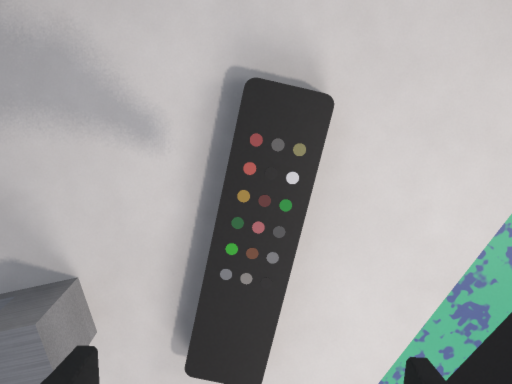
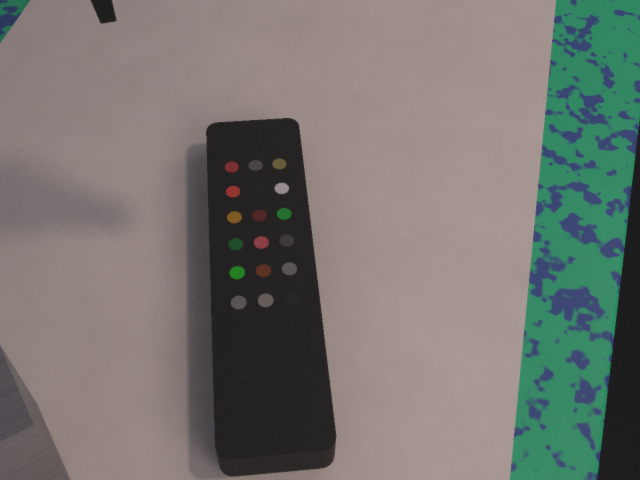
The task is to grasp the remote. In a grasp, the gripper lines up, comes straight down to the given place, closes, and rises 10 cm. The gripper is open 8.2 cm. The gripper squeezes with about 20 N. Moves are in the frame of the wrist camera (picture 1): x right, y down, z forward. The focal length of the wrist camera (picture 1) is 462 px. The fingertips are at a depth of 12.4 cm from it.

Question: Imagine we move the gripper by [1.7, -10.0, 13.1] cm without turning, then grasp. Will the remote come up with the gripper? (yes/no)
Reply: yes
